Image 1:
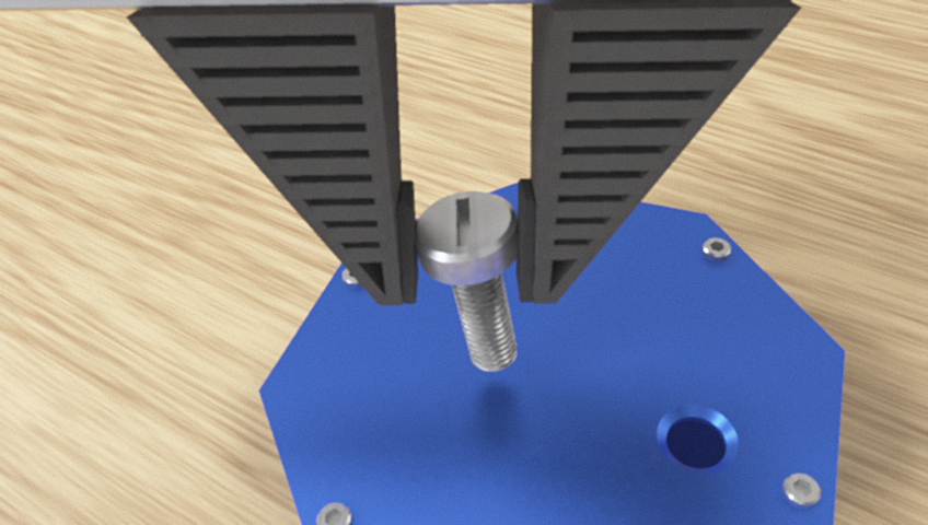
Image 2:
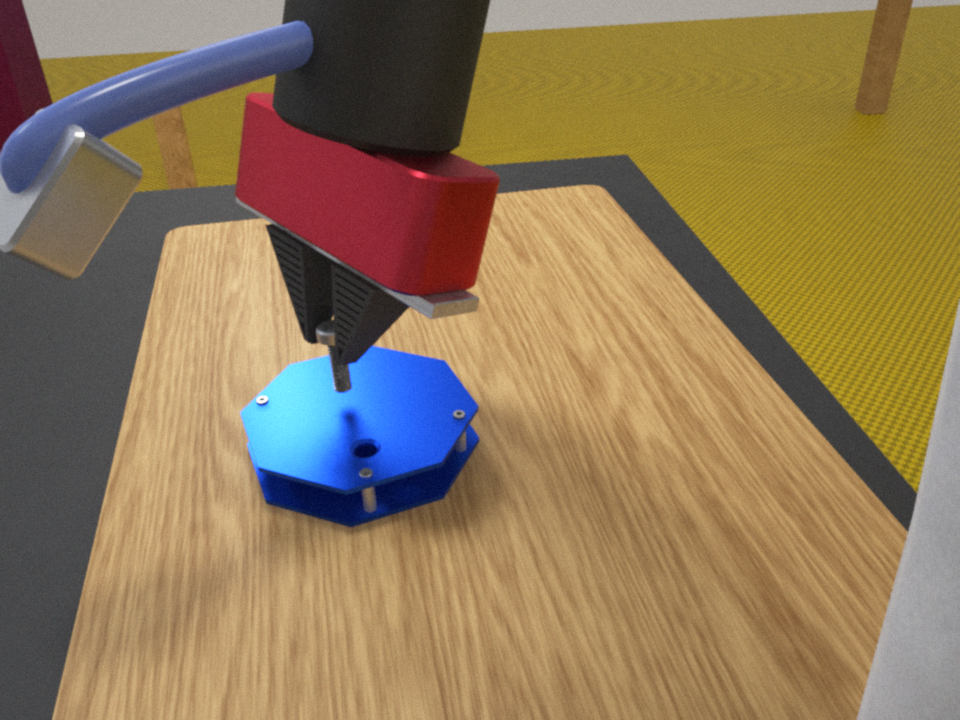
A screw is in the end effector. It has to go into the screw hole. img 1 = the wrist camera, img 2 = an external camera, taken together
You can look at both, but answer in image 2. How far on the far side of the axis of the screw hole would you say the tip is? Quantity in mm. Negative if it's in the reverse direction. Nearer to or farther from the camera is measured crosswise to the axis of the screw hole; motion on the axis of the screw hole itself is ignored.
34.2
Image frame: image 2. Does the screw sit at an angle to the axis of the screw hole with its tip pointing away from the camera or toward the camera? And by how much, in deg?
toward, 6°
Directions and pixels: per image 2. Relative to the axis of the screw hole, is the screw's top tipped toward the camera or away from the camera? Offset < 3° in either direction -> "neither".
away
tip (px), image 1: x=494, y=354
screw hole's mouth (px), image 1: x=697, y=438
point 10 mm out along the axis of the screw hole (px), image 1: x=706, y=403
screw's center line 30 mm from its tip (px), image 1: x=463, y=221
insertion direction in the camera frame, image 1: [0.07, 0.69, 0.72]
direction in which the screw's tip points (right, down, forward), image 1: [0.17, 0.71, 0.68]
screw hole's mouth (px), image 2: x=365, y=448
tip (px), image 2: x=343, y=388
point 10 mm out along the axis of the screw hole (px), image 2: x=362, y=428
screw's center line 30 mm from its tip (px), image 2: x=333, y=326
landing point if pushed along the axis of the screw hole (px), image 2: x=344, y=401
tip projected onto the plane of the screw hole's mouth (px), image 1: x=496, y=377
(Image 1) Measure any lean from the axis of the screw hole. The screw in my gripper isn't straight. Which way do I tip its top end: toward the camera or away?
Toward the camera.
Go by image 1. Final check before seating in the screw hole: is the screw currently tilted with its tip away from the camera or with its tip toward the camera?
It is tilted with its tip 2° toward the camera.
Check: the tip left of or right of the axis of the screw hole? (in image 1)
left
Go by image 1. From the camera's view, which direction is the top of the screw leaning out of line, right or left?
Left
